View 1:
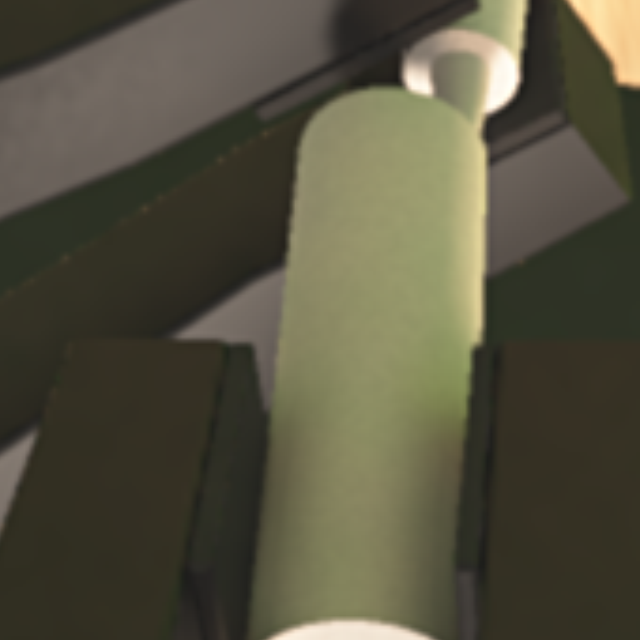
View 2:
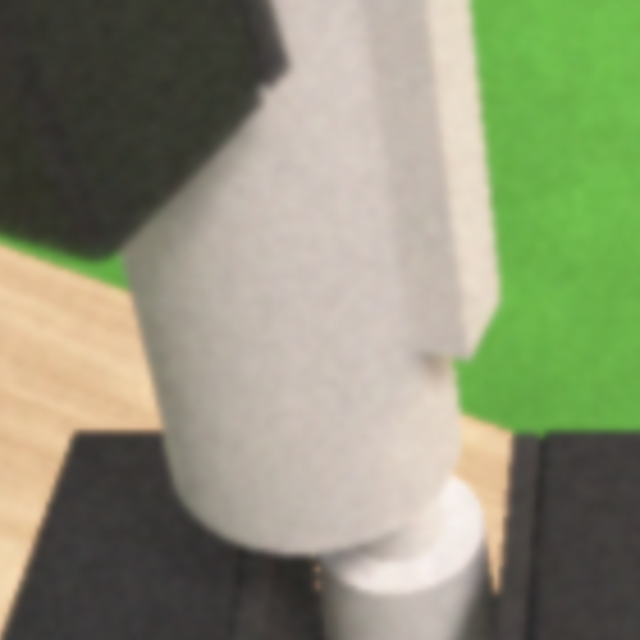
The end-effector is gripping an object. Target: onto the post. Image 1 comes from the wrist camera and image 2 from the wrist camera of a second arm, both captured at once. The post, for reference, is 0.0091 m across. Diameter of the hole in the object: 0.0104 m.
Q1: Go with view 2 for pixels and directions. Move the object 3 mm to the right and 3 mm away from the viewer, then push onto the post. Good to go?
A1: Not yet. Swing the object's back end 2° toward the viewer, pivoting on its leading end. Then make that move, and guide it straight on.
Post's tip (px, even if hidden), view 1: (454, 158)
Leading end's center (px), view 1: (393, 156)
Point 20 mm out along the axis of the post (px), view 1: (437, 374)
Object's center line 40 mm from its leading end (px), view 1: (361, 619)
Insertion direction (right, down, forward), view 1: [0.00, -0.79, 0.62]
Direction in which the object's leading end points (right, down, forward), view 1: [-0.02, -0.77, 0.64]
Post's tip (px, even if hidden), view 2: (379, 401)
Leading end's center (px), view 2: (317, 451)
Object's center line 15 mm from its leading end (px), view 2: (270, 191)
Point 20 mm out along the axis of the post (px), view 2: (327, 53)
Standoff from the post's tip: 0 mm
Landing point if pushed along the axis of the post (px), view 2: (318, 456)
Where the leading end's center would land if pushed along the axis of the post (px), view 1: (394, 152)
